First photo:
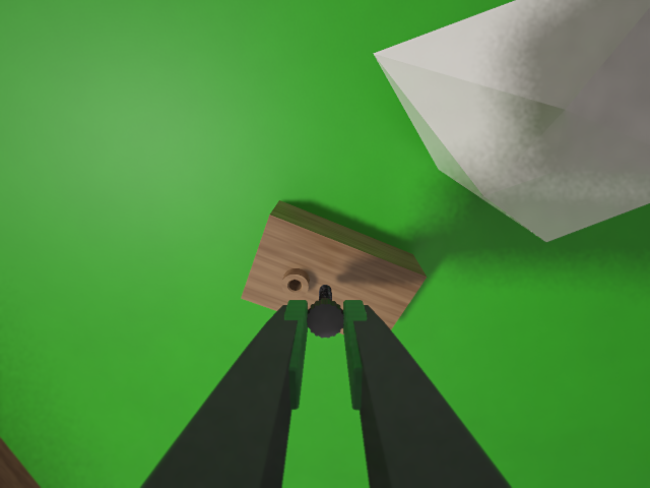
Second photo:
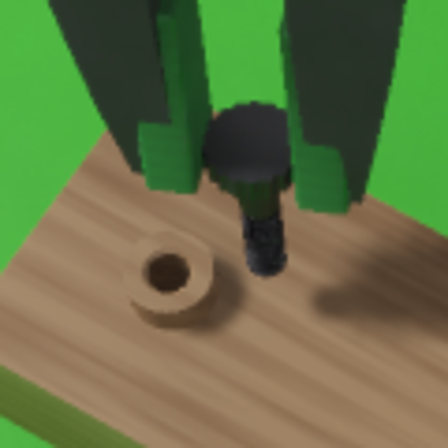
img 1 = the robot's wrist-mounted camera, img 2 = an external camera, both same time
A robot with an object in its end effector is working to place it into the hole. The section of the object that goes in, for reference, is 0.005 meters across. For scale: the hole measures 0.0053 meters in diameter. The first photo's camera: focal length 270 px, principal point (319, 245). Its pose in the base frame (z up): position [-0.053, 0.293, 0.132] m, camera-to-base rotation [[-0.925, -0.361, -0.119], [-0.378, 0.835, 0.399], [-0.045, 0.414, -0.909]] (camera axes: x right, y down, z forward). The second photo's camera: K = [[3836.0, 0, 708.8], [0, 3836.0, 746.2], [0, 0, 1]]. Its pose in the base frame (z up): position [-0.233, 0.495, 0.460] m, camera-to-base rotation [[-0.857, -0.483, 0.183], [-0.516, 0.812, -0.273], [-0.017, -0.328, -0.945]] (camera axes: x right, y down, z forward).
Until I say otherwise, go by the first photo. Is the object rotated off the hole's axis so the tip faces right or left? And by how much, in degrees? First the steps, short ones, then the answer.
Tip at (325, 290)
20 mm back along its center line: (325, 315)
If it were straight, that would be at (323, 324)
The difference has a component of 0.1 px right
At about 3.08 px/mm, that's 0.1 / 3.08 = 0.0 mm
Its tail end leans asin(0.0 / 20) = 0° that way
So: 0 deg
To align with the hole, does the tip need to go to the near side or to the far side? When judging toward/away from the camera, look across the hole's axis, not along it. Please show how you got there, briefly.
The first photo: tip at (325, 290), hole at (295, 285)
The second photo: tip at (266, 261), hole at (168, 271)
Let g be the gap along the axis, d the offset away from the first photo's camera, and s the offset to the right in the first photo
s ≈ 12.3 mm
In the first photo it looks -1.0 mm out along the axis: 0.56 g + 0.83 d - 0.08 s = -1.0
In the second photo it looks -2.5 mm out along the axis: 0.46 g - 0.72 d - 0.52 s = -2.5
Solving: g = 4.1 mm, d = -2.8 mm
So: Far side
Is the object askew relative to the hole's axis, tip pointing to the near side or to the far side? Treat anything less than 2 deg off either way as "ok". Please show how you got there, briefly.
Tip at (325, 290)
20 mm back along its center line: (325, 315)
If it were straight, that would be at (323, 324)
The difference has a component of 8.5 px to the near side
At about 2.46 px/mm, that's 8.5 / 2.46 = 3.5 mm
Its tail end leans asin(3.5 / 20) = 10° that way, so its tip points to the far side
So: Far side
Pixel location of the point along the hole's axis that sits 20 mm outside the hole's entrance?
(287, 317)
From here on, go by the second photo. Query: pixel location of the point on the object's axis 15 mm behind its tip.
(258, 186)
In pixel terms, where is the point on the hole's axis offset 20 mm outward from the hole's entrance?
(142, 195)
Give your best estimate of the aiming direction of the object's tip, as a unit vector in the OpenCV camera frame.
[-0.03, 0.48, 0.88]
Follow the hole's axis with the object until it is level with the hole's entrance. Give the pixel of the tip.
(270, 276)
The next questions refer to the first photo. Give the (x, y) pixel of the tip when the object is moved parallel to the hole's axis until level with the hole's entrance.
(325, 284)
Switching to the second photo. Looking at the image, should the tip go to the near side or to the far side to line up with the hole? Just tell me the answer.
Far side
